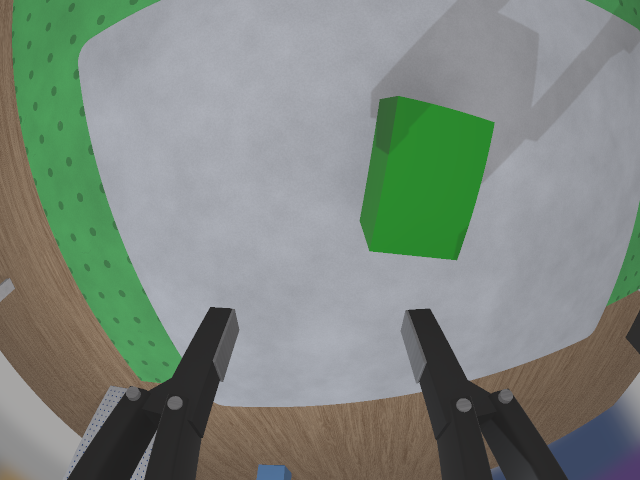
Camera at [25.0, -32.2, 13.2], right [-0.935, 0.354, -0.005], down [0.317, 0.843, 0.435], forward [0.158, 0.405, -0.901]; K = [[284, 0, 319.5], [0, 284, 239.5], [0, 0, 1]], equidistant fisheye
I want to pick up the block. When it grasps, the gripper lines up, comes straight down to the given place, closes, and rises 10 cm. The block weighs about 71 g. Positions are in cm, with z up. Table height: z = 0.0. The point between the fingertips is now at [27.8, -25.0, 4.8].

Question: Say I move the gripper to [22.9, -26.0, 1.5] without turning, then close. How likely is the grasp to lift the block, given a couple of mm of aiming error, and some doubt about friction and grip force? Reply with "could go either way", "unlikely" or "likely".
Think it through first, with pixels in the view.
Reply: Open fingertips: [338, 225] and [472, 228]
Their height above the table: 1.5 cm
Way in: clear.
The fingers overlap it by 1.8 cm from their tips.
Width at the pads: 4.1 cm
Once gripped, the pads press on it head-on.
Weight: about 71 g
Center of mass: [420, 176], 2.6 cm horizontally from the middle of where it's gripped
The pads can hold that.
Answer: likely

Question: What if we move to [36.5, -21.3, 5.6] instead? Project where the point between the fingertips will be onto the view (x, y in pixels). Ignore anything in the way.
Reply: [197, 408]

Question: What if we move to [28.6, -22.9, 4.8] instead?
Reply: [319, 359]
